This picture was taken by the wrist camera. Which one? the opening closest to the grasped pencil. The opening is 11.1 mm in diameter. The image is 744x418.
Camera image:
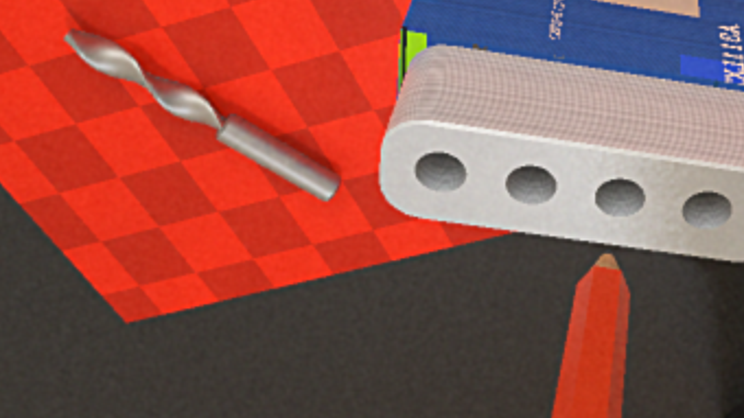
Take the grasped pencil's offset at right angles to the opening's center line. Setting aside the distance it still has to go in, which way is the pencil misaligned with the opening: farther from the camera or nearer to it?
Nearer
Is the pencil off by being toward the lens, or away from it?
Toward the lens, 2.7 mm.
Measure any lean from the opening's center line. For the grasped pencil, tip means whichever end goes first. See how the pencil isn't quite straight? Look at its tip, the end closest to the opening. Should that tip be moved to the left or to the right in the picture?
Left
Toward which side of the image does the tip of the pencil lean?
Right
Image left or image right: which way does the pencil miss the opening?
Image left
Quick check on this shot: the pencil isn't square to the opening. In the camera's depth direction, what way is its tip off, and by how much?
Away from the camera, 20°
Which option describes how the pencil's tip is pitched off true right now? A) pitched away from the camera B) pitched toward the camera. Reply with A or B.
A
